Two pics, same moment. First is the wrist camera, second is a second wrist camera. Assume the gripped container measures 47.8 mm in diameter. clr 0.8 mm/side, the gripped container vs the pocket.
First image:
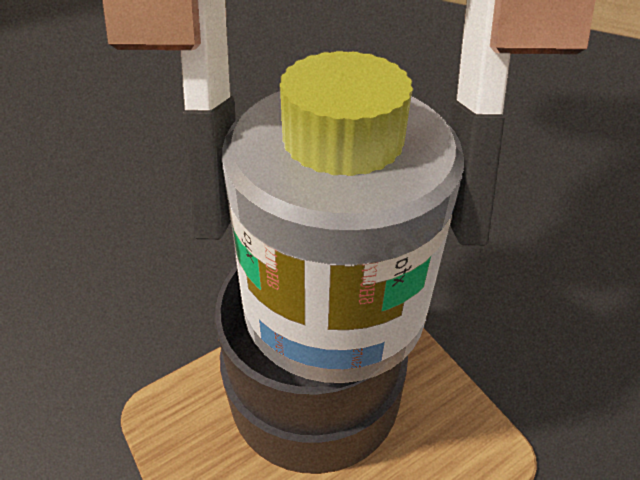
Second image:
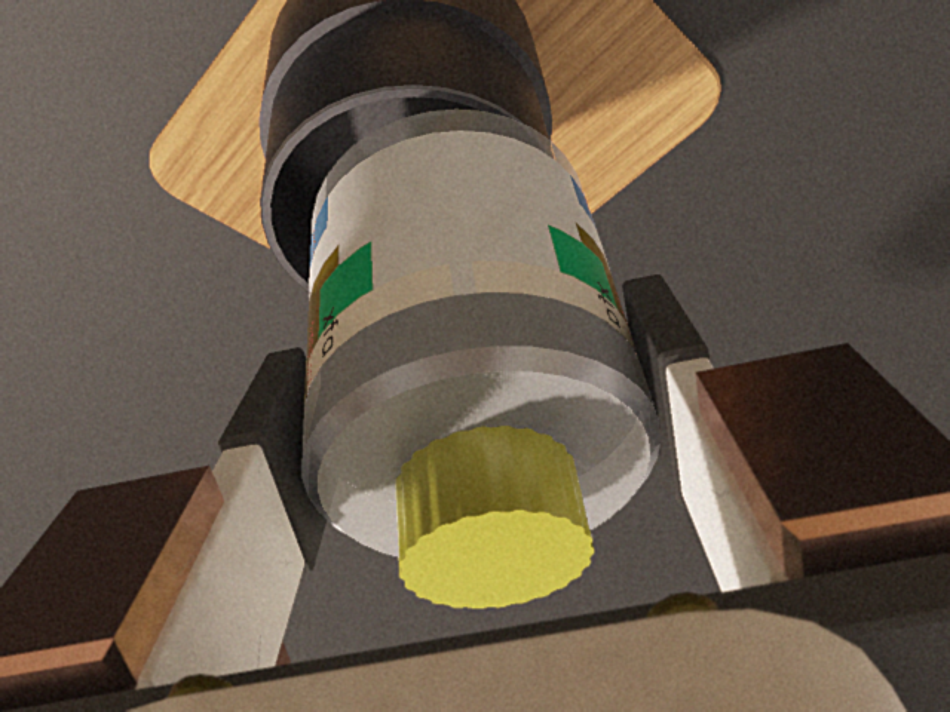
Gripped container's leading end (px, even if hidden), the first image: (334, 306)
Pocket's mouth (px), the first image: (311, 303)
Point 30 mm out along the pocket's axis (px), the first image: (309, 226)
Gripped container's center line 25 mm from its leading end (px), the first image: (337, 241)
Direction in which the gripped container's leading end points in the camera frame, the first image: [-0.01, 0.70, 0.72]
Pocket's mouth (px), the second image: (413, 221)
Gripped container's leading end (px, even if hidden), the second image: (450, 224)
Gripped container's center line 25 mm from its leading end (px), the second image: (464, 324)
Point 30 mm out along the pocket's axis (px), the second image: (422, 348)
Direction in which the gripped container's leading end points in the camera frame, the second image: [-0.11, -0.73, 0.67]
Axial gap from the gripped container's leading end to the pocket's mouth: 1.0 mm
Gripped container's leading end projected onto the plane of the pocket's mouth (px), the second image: (449, 221)
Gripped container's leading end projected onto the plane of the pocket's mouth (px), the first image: (334, 309)

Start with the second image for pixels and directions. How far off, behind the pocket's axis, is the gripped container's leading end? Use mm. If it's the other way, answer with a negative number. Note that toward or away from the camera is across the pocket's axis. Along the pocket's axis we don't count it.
0.6

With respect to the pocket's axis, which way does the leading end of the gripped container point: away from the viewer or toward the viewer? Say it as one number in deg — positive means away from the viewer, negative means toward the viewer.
2

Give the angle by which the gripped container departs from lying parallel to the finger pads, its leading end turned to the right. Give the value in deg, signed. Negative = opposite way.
-1

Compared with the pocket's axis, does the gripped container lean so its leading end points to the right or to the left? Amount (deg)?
1° left
